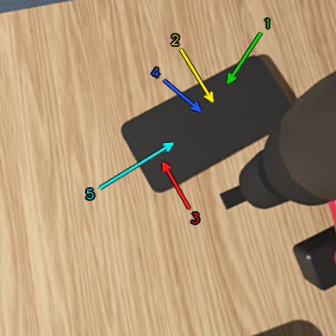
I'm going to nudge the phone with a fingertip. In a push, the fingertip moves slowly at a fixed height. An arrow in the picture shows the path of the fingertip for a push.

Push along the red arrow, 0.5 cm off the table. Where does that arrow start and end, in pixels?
From (189, 208) to (163, 163)

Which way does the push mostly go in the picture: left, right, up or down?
up

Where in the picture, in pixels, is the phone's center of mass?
(207, 122)

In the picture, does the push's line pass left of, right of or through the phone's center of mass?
Left of it

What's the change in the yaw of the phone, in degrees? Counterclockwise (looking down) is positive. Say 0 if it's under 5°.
-15
